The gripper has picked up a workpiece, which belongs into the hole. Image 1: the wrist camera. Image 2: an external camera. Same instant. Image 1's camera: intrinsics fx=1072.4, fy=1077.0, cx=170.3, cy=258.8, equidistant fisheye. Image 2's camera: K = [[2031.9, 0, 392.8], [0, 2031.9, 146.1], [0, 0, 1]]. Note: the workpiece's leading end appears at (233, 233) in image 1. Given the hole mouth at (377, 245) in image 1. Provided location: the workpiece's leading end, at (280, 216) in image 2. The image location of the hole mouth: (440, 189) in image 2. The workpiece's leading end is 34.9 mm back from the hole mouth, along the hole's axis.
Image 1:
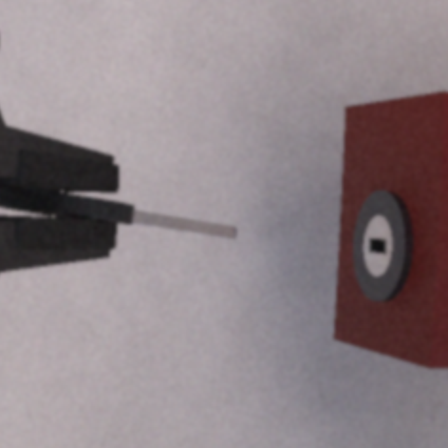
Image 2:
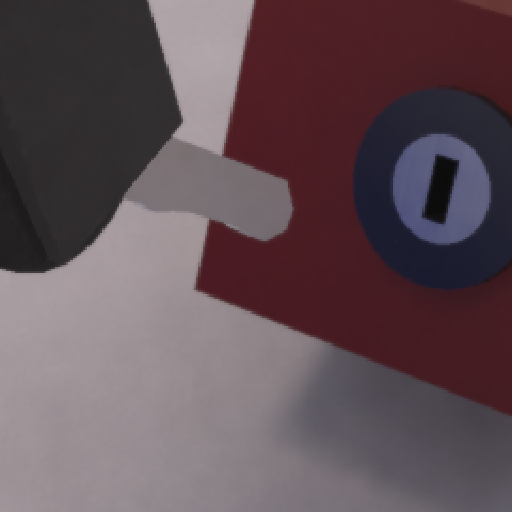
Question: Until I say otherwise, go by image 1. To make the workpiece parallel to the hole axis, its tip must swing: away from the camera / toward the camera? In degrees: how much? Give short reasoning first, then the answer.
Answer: If it were straight, the workpiece would be seen about 70° from end-on
It's seen about 53° from end-on
Its rear end leans 70 - 53 = 17° toward the camera, so its tip points away from the camera
Final answer: toward, 17 degrees
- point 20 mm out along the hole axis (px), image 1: (297, 242)
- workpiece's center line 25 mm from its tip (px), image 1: (134, 217)
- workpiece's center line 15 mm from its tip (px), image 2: (202, 188)
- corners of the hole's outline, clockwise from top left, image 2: (436, 153), (459, 160), (444, 225), (421, 217)
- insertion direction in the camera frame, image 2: [0.49, -0.08, 0.87]
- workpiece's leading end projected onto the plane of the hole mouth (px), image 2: (431, 184)
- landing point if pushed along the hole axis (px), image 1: (378, 239)

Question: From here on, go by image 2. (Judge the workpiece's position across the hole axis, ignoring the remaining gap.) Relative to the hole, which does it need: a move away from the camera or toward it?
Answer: toward
